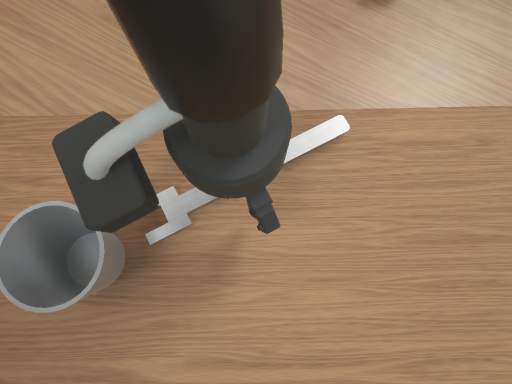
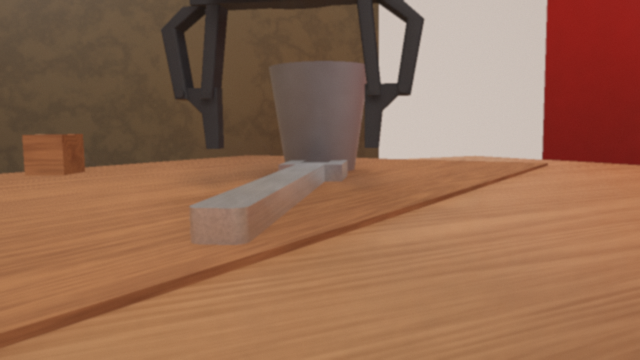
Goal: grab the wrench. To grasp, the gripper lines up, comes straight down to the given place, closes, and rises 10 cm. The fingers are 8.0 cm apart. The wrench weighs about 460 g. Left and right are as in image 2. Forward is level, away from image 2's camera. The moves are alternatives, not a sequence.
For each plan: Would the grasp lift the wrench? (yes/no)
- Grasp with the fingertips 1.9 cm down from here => yes
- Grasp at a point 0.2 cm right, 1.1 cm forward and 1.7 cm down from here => yes
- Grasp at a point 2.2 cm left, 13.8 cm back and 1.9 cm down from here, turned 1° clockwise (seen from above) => no
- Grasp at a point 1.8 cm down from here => yes
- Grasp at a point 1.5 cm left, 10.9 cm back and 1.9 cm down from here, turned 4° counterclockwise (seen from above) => no
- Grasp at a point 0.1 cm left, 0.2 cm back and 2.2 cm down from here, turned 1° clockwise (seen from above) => yes
